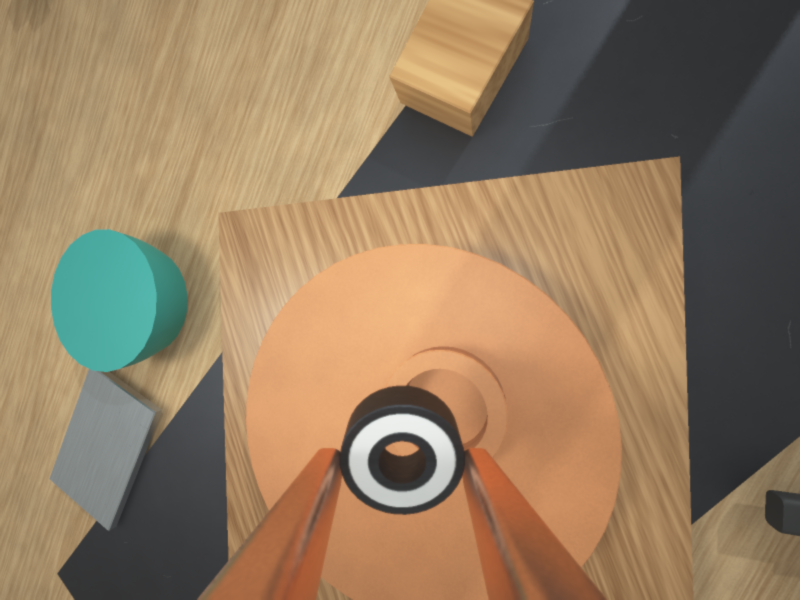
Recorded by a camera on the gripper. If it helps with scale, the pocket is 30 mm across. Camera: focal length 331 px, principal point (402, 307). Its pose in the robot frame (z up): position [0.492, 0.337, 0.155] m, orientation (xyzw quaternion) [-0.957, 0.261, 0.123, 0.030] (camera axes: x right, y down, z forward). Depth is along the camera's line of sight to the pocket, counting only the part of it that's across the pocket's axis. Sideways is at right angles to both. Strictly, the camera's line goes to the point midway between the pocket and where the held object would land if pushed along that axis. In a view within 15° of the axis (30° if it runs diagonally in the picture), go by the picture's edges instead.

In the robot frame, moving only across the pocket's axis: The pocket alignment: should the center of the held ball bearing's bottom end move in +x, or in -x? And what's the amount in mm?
4 mm +x
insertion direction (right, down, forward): [0.25, -0.01, 0.97]
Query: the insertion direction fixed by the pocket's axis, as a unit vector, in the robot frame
[0.00, 0.00, -1.00]
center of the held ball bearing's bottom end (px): (402, 437)
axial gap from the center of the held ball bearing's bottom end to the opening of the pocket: 27 mm
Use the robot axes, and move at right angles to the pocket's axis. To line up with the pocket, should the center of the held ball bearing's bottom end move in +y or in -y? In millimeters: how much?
5 mm -y
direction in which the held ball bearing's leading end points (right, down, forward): [0.00, -0.22, 0.98]
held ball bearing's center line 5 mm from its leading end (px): (402, 449)
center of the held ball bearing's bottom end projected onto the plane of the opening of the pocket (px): (422, 405)
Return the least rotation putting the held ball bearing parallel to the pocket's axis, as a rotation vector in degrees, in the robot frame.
[-18, -6, 0]
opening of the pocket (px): (441, 413)
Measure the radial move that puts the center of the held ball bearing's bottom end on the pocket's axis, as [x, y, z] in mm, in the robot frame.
[4.5, -5.0, 0.0]
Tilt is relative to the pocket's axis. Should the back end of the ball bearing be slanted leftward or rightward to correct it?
It should be slanted leftward.
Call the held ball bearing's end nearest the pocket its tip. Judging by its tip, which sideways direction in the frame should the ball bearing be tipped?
Right
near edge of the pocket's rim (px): (462, 374)
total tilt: 19°
